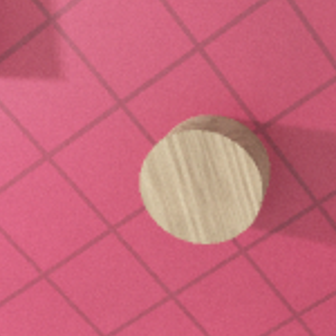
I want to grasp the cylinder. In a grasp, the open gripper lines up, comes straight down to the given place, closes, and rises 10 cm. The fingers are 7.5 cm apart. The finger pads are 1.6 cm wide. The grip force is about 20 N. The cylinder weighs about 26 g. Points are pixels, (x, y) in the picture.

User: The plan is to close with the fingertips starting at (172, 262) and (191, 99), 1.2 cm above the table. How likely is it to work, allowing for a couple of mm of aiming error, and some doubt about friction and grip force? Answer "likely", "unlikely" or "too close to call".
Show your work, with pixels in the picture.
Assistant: Way in: clear.
The fingers overlap it by 1.1 cm from their tips.
Width at the pads: 4.8 cm
Once gripped, the pads press on it about 10° from head-on.
Weight: about 26 g
Center of mass: (208, 178), 1.0 cm horizontally from the middle of where it's gripped
The pads can hold that.
Answer: likely
